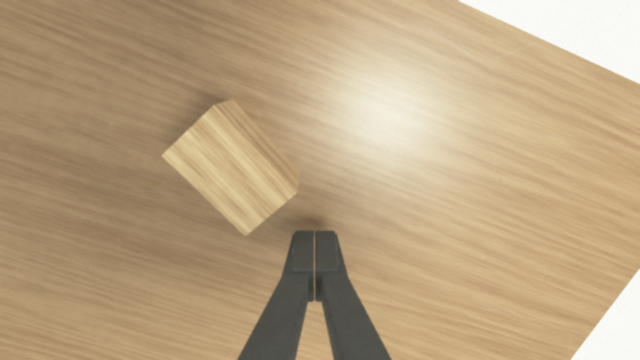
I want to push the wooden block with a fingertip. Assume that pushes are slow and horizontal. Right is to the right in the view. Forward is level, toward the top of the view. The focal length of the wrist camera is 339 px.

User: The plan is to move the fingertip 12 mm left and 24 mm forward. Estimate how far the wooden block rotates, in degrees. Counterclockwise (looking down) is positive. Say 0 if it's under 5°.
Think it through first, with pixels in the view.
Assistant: The push goes from [314, 244] to [280, 183].
In the view, it goes mostly up.
The center of mass is at [238, 164].
The push's line passes right of the center of mass.
Pushing up, right of the center of mass, turns it counterclockwise.
Answer: 11

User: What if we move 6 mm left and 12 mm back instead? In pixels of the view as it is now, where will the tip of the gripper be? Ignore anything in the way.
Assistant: [298, 272]
